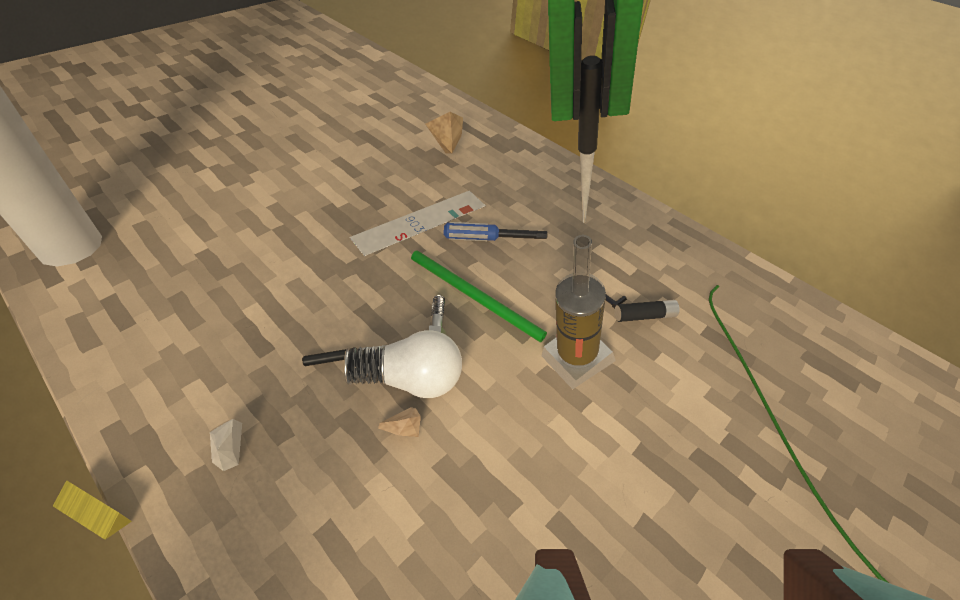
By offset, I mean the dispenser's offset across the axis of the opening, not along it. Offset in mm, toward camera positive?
3.9 mm

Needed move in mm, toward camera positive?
-3.9 mm

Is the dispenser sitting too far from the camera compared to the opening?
No
